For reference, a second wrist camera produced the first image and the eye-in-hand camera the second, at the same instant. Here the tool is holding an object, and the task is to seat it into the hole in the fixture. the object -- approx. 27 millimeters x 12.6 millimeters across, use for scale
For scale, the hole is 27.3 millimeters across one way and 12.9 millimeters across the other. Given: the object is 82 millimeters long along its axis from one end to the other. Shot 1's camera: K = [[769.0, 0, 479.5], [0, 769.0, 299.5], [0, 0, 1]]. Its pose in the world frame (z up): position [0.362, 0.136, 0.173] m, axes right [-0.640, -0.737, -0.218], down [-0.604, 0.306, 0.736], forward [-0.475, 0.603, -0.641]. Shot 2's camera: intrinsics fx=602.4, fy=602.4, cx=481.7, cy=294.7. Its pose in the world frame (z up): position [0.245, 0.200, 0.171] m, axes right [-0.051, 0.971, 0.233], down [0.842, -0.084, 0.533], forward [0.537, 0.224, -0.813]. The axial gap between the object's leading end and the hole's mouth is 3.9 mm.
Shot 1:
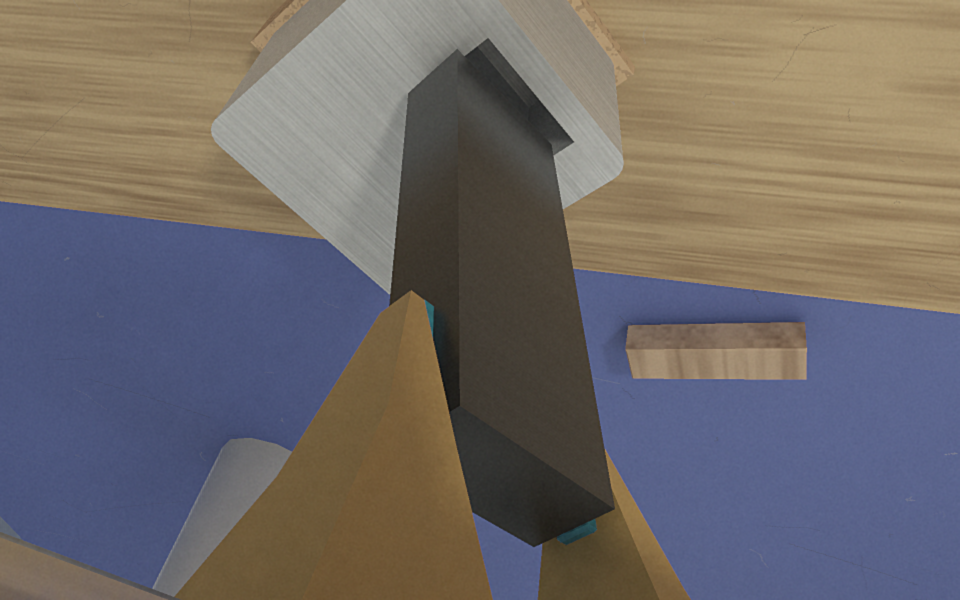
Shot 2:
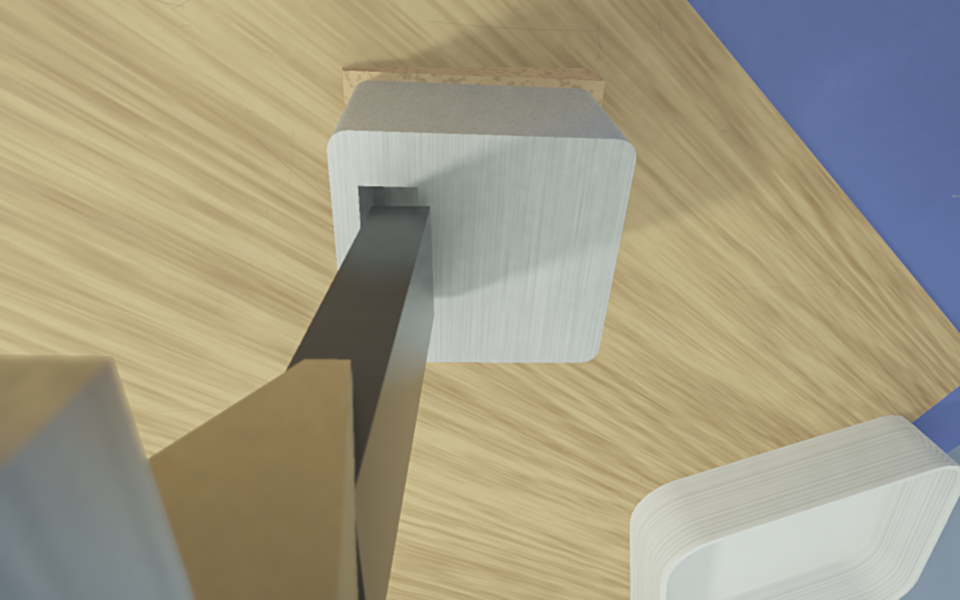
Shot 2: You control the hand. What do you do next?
Swing the object's rear end 5 degrees right and 4 degrees away from the camera, pivoting on its tip. Twist it 2 degrees clockwise, as seen from its rear end. Move the object 4 mm left and 3 mm towards the camera. Then slide it straight in.
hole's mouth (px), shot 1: [507, 110]
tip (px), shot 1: [481, 119]
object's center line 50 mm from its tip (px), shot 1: [491, 295]
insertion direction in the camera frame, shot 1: [0.08, -0.67, 0.74]
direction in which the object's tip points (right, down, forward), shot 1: [-0.02, -0.68, 0.73]
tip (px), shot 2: [404, 263]
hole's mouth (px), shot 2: [389, 242]
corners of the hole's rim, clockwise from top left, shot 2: [357, 185], [417, 187], [418, 293], [364, 292]
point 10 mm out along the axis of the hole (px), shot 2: [386, 264]
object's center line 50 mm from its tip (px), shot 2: [362, 401]
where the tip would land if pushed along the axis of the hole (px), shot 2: [405, 254]
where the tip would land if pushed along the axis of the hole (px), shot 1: [483, 109]

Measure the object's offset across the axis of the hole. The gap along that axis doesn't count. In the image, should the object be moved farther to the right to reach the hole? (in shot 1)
Yes

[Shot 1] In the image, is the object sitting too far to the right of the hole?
No
